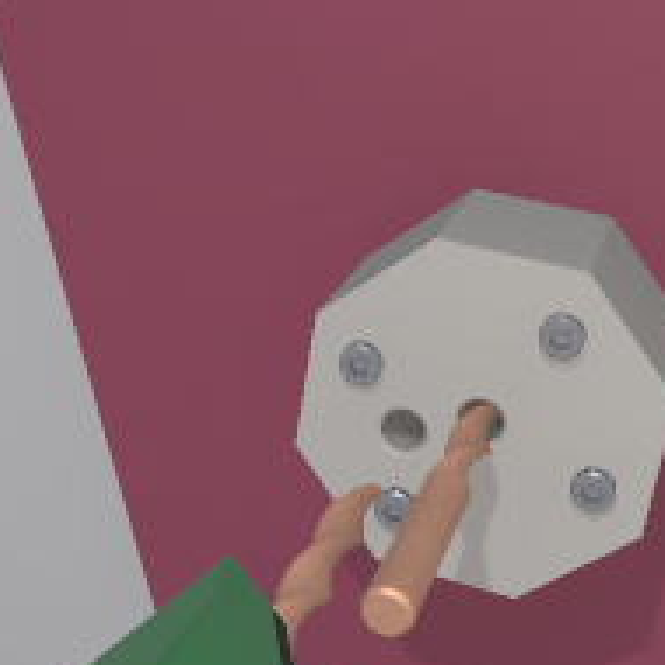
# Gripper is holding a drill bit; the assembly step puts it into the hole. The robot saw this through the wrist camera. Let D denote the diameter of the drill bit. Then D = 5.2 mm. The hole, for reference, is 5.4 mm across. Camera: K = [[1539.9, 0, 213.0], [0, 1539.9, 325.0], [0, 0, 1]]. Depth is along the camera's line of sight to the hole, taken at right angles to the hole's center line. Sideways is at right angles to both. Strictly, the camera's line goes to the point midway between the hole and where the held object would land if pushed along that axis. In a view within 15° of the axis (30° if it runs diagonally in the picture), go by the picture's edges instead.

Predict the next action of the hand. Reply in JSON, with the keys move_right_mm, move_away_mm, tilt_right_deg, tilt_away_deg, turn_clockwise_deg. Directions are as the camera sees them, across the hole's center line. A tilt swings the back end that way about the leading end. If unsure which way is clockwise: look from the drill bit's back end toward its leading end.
{"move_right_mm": 0.0, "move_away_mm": -0.1, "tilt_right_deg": 0, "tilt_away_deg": 1, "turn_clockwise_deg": 0}
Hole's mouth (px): [402, 432]
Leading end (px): [362, 497]
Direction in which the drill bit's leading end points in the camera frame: [0.33, -0.31, 0.89]
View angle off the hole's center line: 26°
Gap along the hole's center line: 19.1 mm
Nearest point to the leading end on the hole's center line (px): [363, 497]
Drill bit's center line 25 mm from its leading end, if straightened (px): [297, 605]
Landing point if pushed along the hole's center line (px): [402, 432]
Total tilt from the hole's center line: 1°
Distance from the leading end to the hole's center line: 0.1 mm
